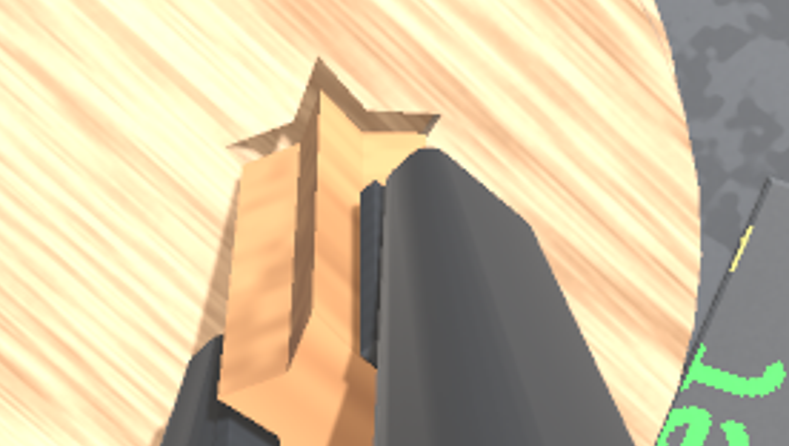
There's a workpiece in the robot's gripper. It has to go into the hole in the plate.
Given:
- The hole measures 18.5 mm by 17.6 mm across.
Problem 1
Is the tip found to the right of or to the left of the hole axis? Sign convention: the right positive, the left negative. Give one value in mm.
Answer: 0

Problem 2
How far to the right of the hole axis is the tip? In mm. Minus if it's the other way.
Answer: 0

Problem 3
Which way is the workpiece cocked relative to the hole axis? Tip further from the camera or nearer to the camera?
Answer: nearer

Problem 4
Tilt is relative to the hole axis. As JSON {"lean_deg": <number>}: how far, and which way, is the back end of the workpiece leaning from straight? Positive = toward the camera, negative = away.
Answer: {"lean_deg": -6}
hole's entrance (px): (339, 163)
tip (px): (339, 175)
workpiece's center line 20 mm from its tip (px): (337, 306)
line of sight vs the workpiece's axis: 29°
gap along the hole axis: 2 mm
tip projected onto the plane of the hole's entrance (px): (341, 165)
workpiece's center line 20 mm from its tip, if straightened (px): (317, 278)
